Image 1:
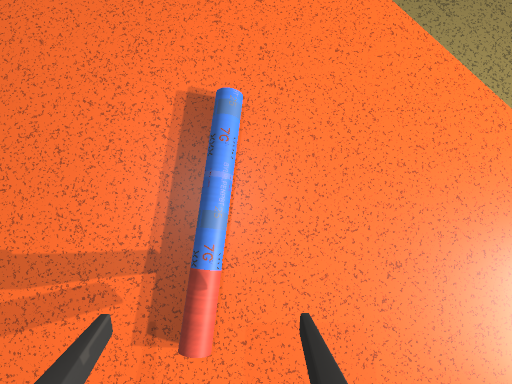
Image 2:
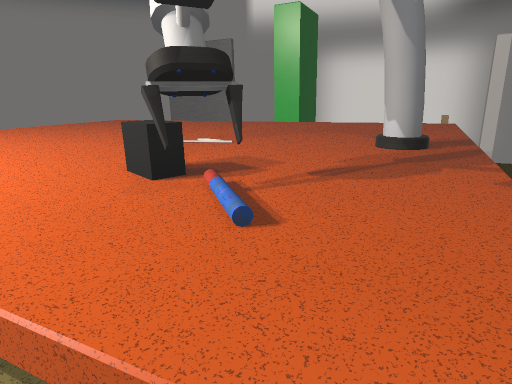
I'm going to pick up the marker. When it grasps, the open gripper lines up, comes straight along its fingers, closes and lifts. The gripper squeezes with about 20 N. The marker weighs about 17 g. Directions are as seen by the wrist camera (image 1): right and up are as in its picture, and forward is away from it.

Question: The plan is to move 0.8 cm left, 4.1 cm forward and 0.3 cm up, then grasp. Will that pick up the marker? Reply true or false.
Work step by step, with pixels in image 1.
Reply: Open fingertips: (134, 282) and (272, 282)
Their height above the table: 0.6 cm
Way in: clear.
The fingers overlap it by 1.5 cm from their tips.
Width at the pads: 1.6 cm
Once gripped, the pads press on it about 5° from head-on.
Weight: about 17 g
Center of mass: (213, 212)
The pads can hold that.
Answer: true
